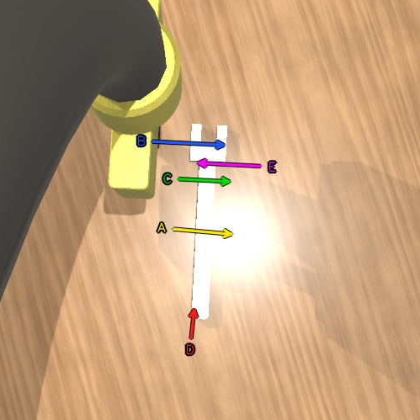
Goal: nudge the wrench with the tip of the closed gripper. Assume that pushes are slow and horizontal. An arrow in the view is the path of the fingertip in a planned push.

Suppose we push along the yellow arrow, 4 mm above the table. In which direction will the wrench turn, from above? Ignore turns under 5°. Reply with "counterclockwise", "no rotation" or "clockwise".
counterclockwise

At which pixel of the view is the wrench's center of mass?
(205, 211)

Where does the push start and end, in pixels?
From (173, 229) to (231, 234)
